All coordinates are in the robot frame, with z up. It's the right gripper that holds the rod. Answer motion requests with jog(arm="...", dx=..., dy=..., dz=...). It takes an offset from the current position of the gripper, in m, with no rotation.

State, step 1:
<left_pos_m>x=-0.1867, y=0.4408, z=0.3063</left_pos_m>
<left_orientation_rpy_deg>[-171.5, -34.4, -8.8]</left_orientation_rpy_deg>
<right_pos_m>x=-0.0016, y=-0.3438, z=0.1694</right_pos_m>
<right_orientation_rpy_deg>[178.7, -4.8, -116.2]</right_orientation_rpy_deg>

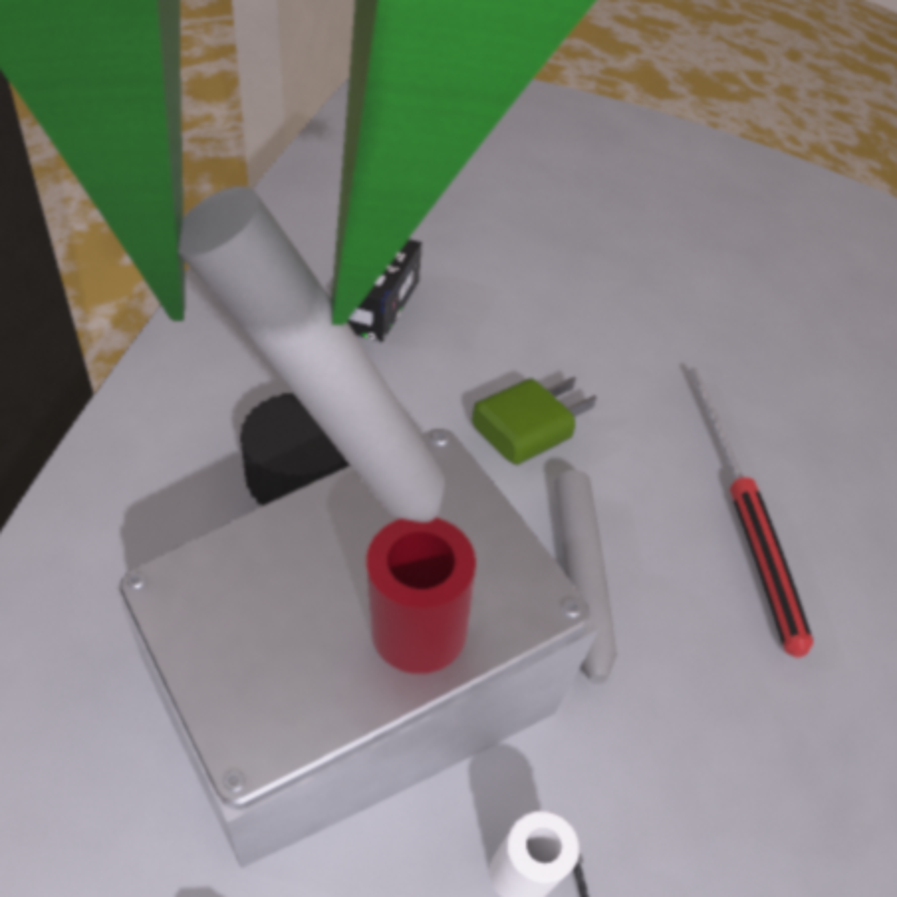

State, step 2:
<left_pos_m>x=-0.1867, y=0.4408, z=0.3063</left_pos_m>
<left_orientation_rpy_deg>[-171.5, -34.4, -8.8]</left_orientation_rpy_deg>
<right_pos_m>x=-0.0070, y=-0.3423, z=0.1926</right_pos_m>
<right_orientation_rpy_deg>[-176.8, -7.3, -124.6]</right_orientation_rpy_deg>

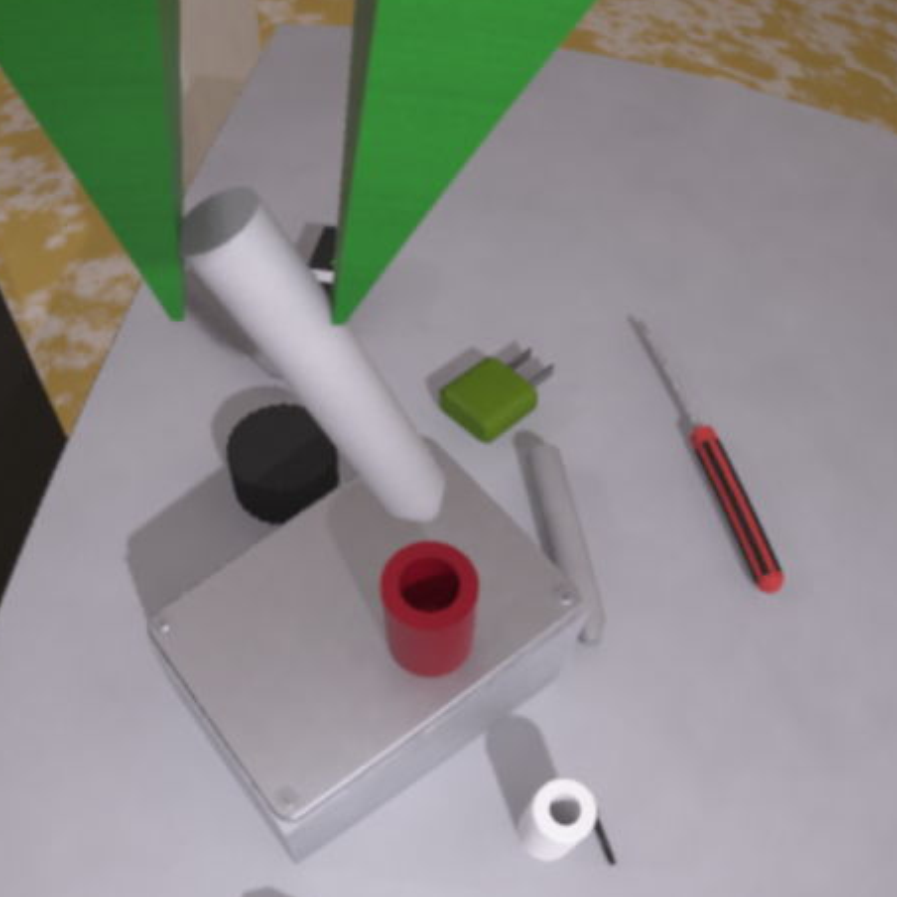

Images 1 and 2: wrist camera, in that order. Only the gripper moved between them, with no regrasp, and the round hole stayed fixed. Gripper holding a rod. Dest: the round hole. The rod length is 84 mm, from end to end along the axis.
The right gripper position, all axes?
x=-0.0070, y=-0.3423, z=0.1926
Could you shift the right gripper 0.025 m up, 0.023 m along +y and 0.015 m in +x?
jog(arm="right", dx=0.0150, dy=0.0230, dz=0.0250)
